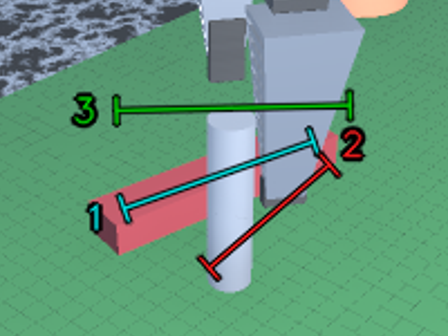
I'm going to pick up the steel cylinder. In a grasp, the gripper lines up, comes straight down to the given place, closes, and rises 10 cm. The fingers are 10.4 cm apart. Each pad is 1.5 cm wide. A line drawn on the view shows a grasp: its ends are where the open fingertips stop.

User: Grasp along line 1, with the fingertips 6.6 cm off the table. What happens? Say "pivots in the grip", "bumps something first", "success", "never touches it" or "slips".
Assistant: success
